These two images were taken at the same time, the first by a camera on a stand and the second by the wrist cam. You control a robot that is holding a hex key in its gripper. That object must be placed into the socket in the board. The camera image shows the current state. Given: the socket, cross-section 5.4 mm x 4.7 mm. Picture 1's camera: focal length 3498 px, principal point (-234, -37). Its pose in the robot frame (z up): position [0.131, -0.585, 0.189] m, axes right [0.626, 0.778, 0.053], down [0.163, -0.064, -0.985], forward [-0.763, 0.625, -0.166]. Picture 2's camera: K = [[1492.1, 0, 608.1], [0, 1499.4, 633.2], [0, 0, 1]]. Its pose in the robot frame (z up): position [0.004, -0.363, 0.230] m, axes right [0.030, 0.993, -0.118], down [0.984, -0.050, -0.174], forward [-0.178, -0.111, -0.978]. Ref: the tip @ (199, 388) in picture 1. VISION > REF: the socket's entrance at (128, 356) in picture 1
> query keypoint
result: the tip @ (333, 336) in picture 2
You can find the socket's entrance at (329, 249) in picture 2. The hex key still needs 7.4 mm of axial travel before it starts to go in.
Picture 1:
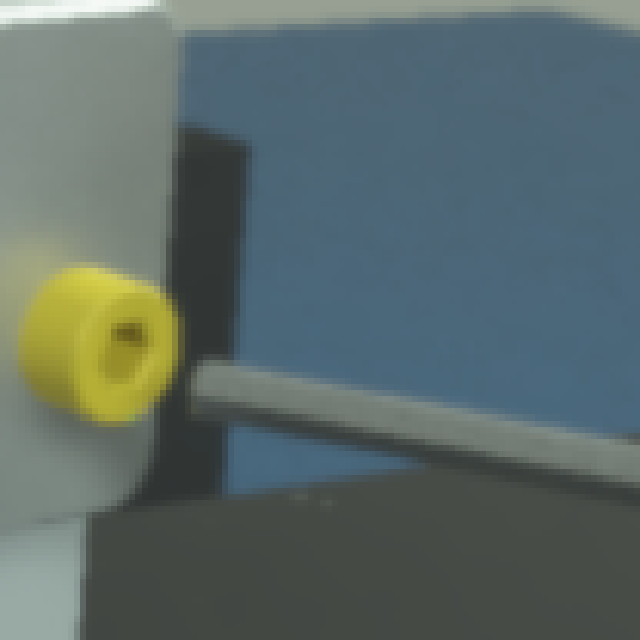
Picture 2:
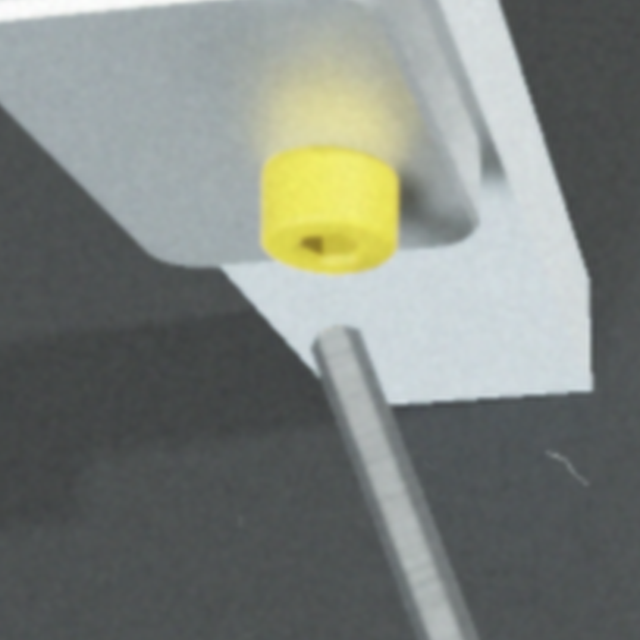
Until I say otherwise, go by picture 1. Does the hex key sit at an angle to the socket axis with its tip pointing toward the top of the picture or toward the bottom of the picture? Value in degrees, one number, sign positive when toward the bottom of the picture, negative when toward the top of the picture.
8
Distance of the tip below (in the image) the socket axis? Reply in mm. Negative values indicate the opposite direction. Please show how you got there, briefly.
Tip at (199, 388), socket at (128, 356)
Gap along the axis ≈ 7.4 mm
Pushed straight in, it lands at (129, 363)
Its miss has a component of 6.6 px toward the bottom of the picture
Scale that way ≈ 13.01 px/mm
Offset = 6.6 / 13.01 = 0.5 mm
=> 0.5
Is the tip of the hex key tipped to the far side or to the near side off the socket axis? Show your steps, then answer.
If it were straight, the hex key would be seen about 49° from end-on
It's seen about 68° from end-on
Its rear end leans 68 - 49 = 19° to the far side, so its tip points to the near side
=> Near side
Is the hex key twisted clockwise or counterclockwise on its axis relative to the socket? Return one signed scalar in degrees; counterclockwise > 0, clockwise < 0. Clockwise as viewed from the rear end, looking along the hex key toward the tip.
-4
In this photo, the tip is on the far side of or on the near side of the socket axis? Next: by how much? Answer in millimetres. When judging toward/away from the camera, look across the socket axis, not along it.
Far side, 0.4 mm
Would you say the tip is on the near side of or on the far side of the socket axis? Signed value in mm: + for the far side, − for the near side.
0.4
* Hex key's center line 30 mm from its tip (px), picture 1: (589, 466)
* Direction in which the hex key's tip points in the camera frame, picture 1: [-0.85, -0.12, 0.50]
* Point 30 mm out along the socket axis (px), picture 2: (328, 602)
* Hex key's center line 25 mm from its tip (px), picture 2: (436, 608)
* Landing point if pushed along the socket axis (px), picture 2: (334, 252)
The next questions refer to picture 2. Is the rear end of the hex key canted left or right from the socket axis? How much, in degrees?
Right, 19 degrees
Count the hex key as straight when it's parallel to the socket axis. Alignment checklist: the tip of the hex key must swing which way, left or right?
right
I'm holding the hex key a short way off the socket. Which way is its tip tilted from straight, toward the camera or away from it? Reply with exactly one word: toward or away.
away
